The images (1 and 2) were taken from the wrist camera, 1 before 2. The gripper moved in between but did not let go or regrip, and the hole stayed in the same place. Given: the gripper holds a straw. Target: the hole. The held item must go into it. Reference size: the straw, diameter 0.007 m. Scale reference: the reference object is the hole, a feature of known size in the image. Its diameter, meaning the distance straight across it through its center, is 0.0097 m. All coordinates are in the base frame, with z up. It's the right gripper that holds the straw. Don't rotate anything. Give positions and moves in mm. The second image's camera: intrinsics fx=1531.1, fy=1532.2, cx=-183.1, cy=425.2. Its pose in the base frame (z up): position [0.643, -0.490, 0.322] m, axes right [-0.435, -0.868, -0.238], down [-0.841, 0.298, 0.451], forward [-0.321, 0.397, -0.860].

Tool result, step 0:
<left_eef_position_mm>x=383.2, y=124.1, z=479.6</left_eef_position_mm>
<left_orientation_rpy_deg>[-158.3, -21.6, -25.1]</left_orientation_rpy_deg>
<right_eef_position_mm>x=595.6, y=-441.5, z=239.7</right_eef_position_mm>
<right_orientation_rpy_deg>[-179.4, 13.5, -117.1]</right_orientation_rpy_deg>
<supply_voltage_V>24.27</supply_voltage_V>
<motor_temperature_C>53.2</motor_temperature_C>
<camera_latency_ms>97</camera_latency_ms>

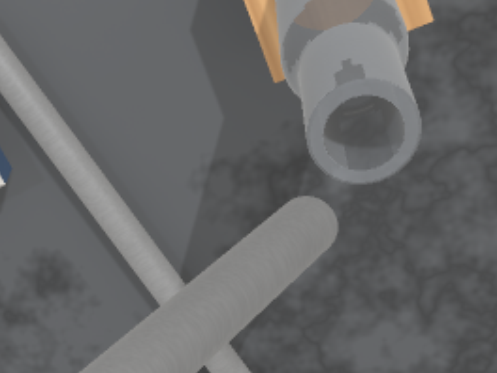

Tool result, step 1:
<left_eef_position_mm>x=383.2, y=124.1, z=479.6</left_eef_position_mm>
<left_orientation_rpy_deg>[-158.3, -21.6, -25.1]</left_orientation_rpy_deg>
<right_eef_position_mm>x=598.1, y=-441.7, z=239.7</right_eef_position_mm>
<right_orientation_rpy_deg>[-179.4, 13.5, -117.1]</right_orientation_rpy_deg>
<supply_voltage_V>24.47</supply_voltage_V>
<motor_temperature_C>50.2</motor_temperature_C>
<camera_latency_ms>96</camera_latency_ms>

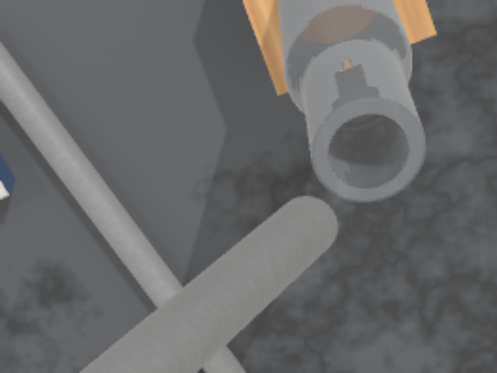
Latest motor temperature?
50.2 C
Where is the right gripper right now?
x=598.1, y=-441.7, z=239.7
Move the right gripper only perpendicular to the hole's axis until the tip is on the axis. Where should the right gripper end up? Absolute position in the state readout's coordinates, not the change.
x=596.8, y=-449.8, z=239.7
